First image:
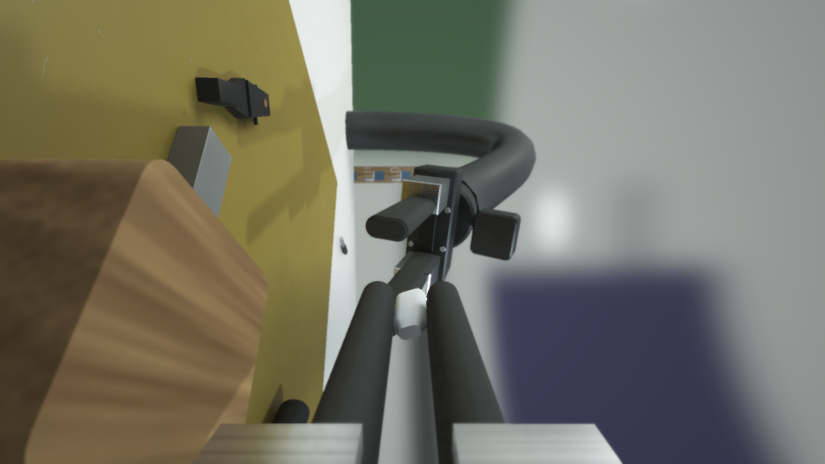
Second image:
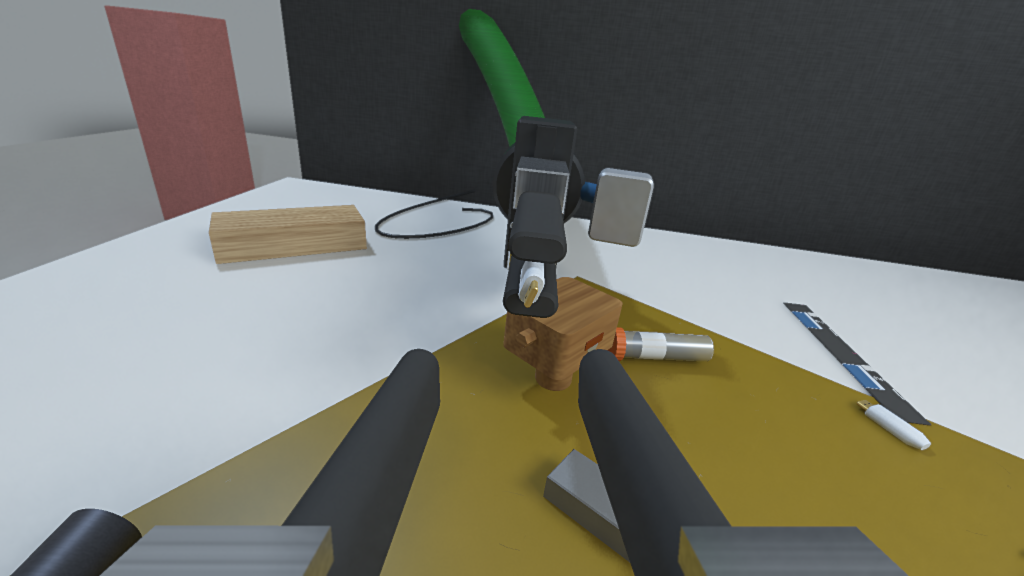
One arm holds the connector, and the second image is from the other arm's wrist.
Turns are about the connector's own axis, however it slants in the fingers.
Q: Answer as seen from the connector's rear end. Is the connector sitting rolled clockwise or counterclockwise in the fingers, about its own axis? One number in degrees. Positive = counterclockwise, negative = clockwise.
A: 17
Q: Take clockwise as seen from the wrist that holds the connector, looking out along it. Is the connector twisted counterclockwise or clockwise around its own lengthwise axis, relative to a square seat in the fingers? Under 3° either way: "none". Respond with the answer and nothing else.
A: counterclockwise
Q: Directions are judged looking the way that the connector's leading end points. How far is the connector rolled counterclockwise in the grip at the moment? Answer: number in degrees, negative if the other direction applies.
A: 17
